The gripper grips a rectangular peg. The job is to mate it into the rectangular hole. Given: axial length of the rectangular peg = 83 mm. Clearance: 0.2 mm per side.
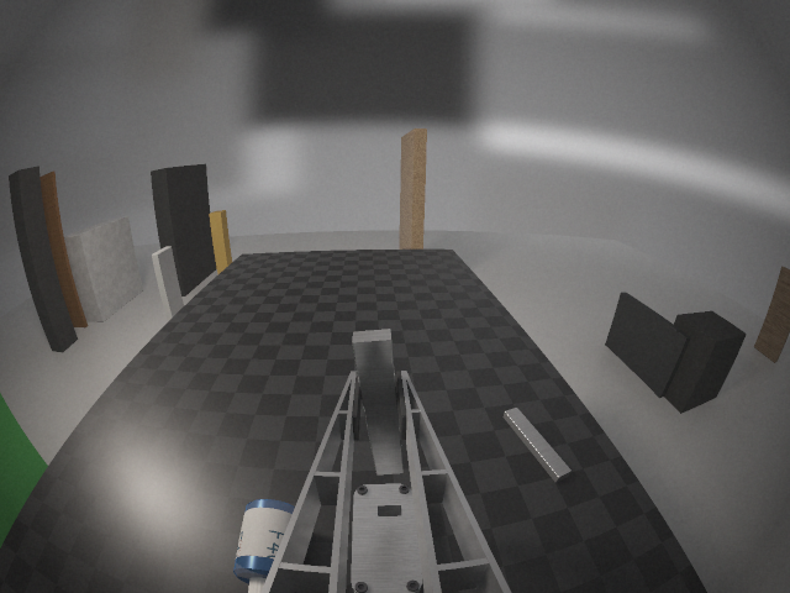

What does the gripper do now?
Swing the rectangular peg's upper end 5° to the right, pivoting on its tip. Move the rectangular peg 2 mm toward the viewer. Then slide it straight in.

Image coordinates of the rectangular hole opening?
(389, 510)

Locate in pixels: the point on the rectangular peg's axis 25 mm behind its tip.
(385, 438)

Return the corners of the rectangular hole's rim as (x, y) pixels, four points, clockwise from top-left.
(377, 505), (401, 505), (402, 515), (377, 516)

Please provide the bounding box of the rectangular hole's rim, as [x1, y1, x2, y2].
[377, 505, 402, 516]

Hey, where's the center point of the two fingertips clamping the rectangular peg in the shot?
(378, 382)

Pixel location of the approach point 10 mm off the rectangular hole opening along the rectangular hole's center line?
(389, 503)

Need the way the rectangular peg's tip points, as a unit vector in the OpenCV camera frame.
[0.07, 0.91, 0.42]

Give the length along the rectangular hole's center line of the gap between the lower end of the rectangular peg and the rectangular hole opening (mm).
45 mm

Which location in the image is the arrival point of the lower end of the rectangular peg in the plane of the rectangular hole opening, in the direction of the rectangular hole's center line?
(389, 507)

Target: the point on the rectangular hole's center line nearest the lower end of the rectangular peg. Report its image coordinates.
(390, 471)
